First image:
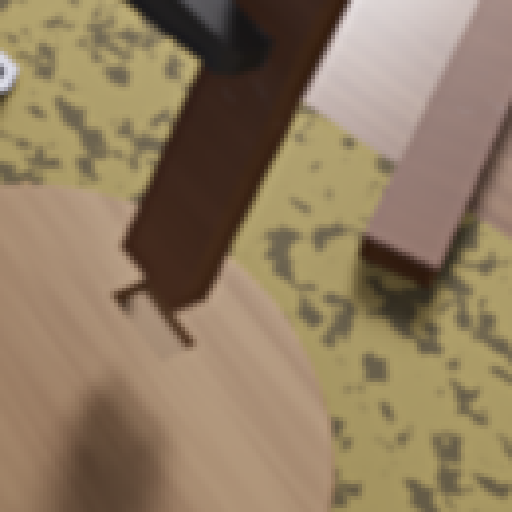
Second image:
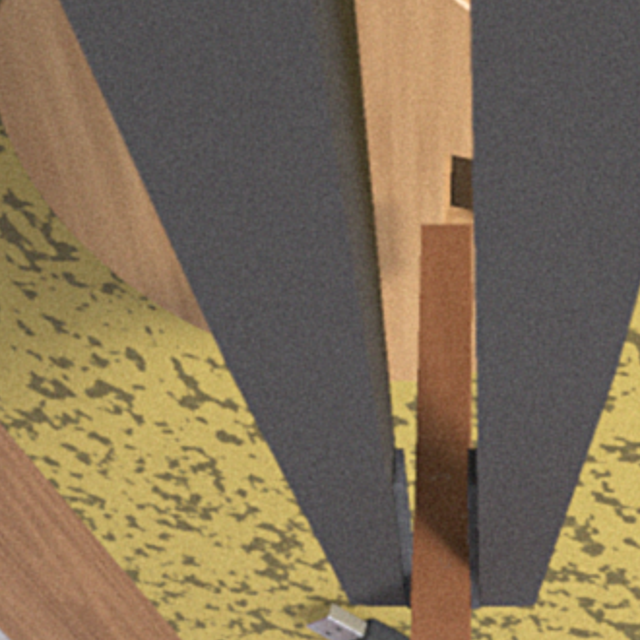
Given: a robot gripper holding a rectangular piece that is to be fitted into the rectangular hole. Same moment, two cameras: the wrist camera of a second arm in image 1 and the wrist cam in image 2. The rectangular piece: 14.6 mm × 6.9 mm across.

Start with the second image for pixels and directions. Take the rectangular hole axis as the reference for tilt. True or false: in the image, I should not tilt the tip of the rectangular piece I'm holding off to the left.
True

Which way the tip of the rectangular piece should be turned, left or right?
It should be turned to the right.

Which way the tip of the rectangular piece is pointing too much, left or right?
It points too much to the left.
